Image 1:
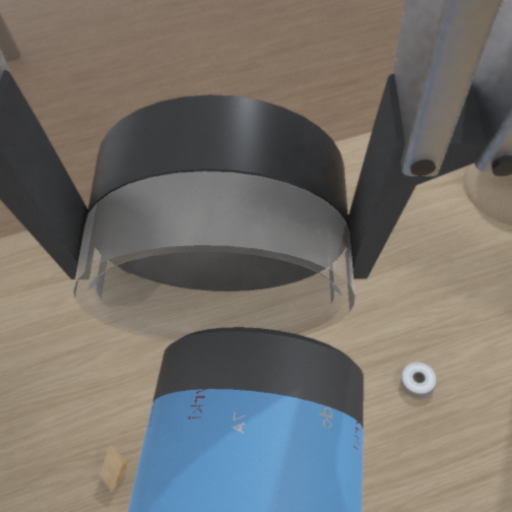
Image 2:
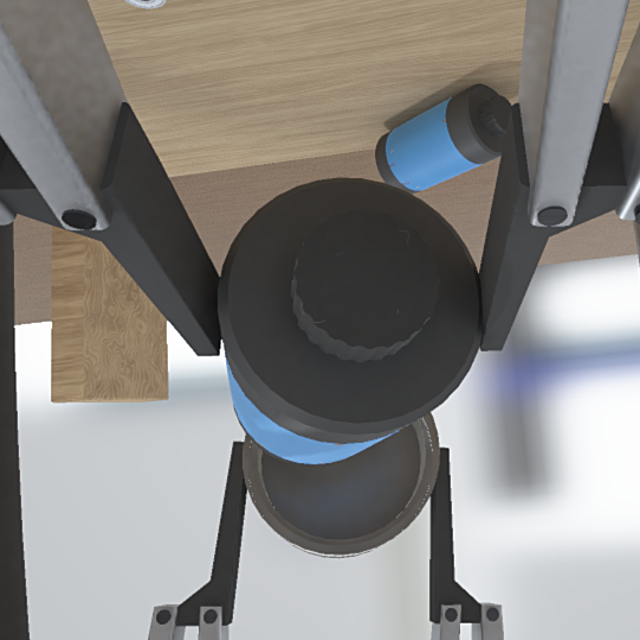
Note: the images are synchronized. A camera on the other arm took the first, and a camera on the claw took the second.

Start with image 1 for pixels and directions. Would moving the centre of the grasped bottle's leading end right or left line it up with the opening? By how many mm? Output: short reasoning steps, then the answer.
Leading end at [263, 364], opening at [217, 306]
Gap along the axis ≈ 10.1 mm
Pushed straight in, it lands at [263, 330]
Its miss has a component of 46.6 px right
Scale that way ≈ 3.59 px/mm
Offset = 46.6 / 3.59 = 13.0 mm
Final answer: 13.0 mm left
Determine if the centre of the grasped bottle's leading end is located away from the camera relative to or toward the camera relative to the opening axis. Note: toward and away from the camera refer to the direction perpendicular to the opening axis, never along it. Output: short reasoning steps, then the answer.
Leading end at [263, 364], opening at [217, 306]
Gap along the axis ≈ 10.1 mm
Pushed straight in, it lands at [263, 330]
Its miss has a component of 23.9 px away from the camera
Scale that way ≈ 1.17 px/mm
Offset = 23.9 / 1.17 = 20.4 mm
Final answer: away
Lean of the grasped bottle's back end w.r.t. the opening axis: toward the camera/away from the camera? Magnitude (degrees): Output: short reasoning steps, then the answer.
If it were straight, the grasped bottle would be seen about 76° from end-on
It's seen about 71° from end-on
Its back end leans 76 - 71 = 5° toward the camera, so its leading end points away from the camera
Final answer: 5 degrees toward
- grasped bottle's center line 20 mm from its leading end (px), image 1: [254, 437]
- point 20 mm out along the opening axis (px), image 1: [214, 383]
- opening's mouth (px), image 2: [343, 450]
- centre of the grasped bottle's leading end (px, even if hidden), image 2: [313, 385]
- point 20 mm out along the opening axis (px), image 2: [344, 439]
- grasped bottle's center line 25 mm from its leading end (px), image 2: [320, 372]
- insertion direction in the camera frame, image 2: [-0.15, 0.39, 0.91]
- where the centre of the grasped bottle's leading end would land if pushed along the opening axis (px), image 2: [314, 392]
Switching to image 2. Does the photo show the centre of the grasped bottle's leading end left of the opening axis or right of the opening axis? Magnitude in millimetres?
12.1 mm left
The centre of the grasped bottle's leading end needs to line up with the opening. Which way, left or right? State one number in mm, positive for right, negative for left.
12.1
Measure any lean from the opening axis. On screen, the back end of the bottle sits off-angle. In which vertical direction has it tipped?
Down
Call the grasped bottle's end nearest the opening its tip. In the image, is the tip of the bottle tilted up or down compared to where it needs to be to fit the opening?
up
